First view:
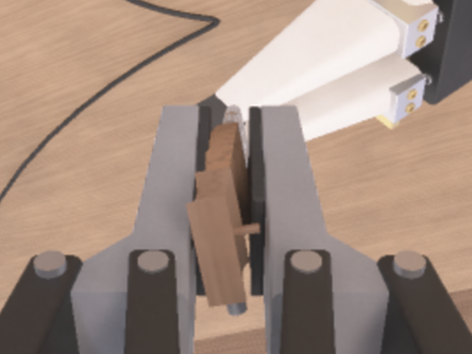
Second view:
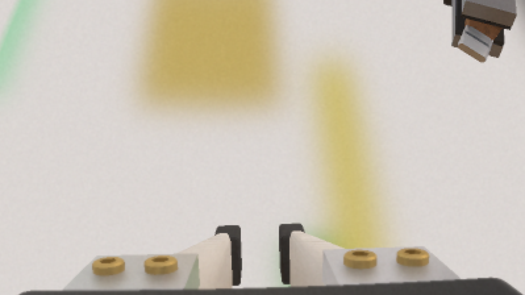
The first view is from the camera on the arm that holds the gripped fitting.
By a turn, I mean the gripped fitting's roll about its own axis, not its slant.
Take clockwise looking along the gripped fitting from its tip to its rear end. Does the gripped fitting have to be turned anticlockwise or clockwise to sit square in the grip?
anticlockwise
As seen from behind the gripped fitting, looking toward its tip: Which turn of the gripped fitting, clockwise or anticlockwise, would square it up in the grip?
clockwise
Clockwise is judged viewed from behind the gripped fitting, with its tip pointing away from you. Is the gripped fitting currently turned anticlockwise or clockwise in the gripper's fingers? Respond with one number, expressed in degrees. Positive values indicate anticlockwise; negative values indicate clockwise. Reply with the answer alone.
11.1
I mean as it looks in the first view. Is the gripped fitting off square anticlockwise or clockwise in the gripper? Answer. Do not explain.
anticlockwise
